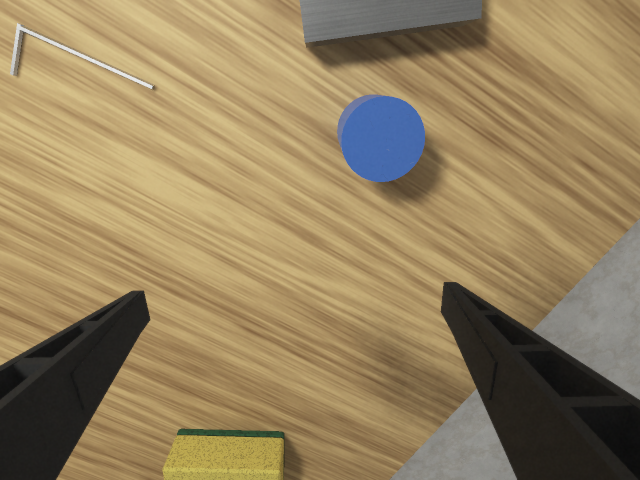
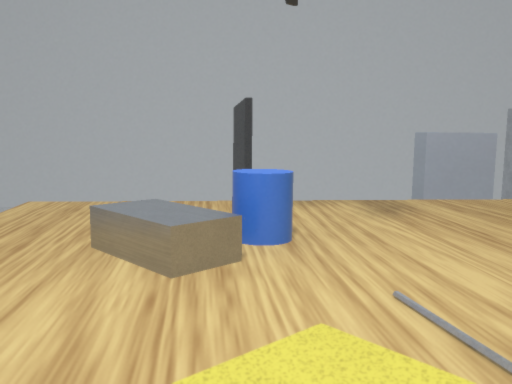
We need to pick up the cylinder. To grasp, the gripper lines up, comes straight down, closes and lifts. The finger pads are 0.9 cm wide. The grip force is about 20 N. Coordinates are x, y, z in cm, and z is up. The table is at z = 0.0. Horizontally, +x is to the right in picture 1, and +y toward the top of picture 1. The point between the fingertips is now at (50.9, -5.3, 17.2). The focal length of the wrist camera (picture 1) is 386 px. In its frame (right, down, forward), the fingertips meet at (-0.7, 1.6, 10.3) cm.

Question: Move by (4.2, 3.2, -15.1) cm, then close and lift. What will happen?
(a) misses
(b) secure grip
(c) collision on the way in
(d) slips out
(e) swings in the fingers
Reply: b

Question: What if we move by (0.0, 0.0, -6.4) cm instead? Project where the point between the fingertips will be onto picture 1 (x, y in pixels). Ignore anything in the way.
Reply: (303, 223)

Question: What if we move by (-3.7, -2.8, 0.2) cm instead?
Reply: (168, 390)
